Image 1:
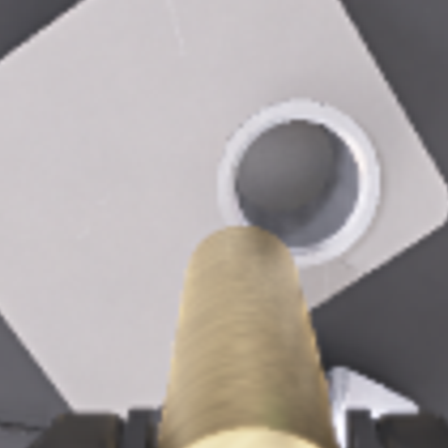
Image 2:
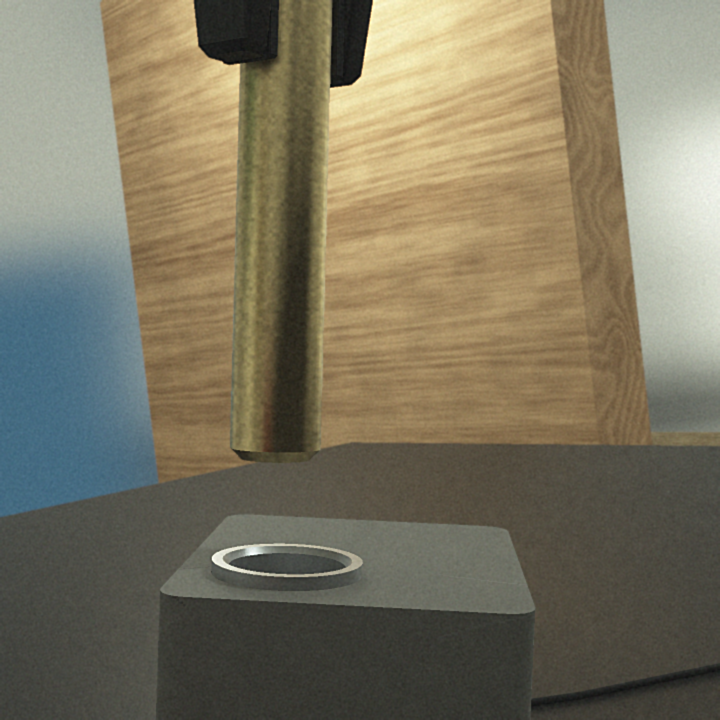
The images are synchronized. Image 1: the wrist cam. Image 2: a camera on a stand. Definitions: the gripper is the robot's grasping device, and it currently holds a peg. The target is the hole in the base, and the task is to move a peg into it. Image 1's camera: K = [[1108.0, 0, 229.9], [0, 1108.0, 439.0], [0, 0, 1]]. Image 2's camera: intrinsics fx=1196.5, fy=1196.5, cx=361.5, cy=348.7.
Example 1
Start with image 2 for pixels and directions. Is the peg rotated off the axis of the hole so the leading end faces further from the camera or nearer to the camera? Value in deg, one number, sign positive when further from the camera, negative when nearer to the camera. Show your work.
Leading end at (275, 459)
50 mm back along its center line: (282, 180)
If it were straight, that would be at (285, 179)
The difference has a component of 1.0 px further from the camera
At about 0.54 px/mm, that's 1.0 / 0.54 = 1.9 mm
Its tail end leans asin(1.9 / 50) = 2° that way, so its leading end points nearer to the camera
Answer: -2
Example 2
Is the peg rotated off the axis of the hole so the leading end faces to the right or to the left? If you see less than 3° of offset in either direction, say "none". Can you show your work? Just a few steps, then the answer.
Leading end at (275, 459)
50 mm back along its center line: (282, 180)
If it were straight, that would be at (285, 179)
The difference has a component of 2.9 px to the left
At about 5.62 px/mm, that's 2.9 / 5.62 = 0.5 mm
Its tail end leans asin(0.5 / 50) = 1° that way, so its leading end points to the right
Answer: none
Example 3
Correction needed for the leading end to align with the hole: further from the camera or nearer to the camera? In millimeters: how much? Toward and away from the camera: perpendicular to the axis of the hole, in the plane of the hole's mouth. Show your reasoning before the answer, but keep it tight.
Leading end at (275, 459), hole at (287, 559)
Gap along the axis ≈ 14.8 mm
Pushed straight in, it lands at (272, 541)
Its miss has a component of 17.6 px further from the camera
Scale that way ≈ 1.21 px/mm
Offset = 17.6 / 1.21 = 14.5 mm
Answer: 14.5 mm nearer
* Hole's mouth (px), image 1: (298, 185)
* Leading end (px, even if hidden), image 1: (241, 278)
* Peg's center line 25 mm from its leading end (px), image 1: (243, 324)
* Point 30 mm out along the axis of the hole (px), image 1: (317, 213)
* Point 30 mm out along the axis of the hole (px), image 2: (294, 381)
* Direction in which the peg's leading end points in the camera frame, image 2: [-0.03, 1.00, 0.00]
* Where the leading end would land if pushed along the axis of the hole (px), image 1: (238, 259)
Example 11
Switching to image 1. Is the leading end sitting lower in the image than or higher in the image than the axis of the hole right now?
Lower
